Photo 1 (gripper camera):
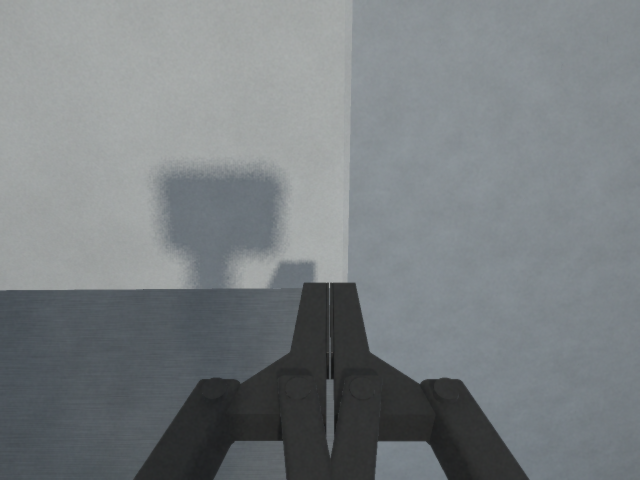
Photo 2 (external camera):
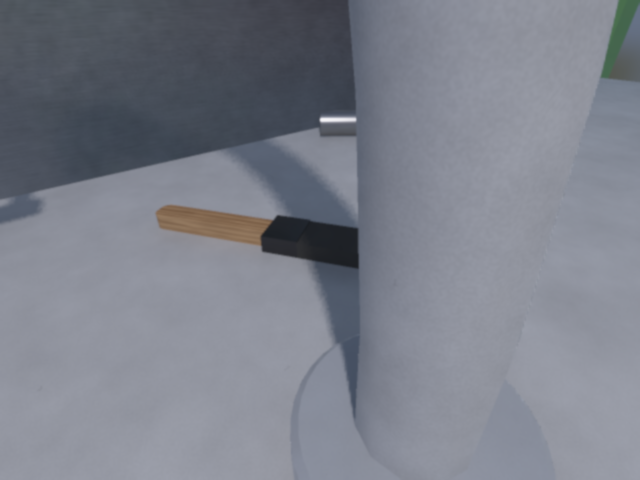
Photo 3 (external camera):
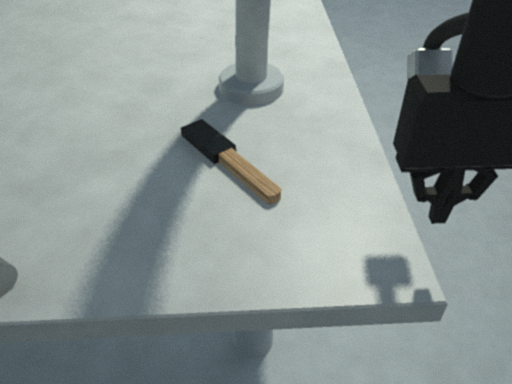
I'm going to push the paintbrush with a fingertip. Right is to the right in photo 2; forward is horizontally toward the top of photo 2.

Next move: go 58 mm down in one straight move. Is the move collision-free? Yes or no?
No
